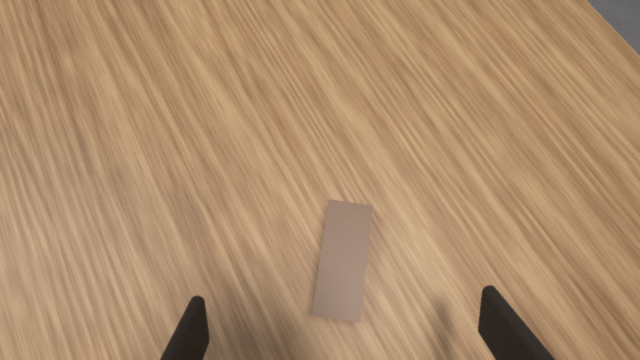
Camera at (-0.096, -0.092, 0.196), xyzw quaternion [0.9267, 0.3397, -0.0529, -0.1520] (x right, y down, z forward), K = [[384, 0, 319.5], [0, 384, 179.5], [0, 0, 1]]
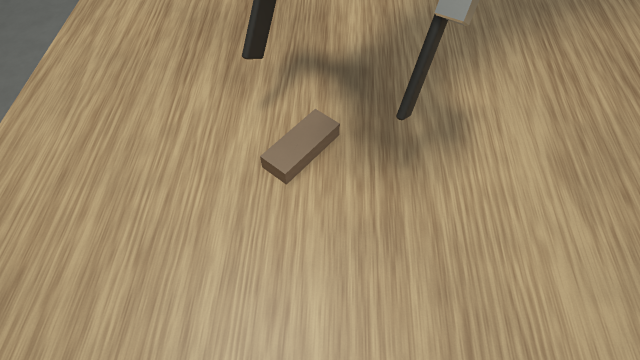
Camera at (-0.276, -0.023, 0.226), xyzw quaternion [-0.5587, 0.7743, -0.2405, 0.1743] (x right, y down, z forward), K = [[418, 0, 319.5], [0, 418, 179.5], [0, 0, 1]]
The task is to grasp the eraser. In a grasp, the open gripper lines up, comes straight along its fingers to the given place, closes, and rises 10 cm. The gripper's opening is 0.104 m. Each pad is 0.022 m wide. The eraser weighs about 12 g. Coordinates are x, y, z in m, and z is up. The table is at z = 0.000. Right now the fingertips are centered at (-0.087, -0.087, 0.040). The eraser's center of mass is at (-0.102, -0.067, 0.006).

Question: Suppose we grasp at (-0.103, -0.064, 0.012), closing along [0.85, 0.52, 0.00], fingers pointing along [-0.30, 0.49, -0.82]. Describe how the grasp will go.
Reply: It's held firmly, and lifts cleanly.
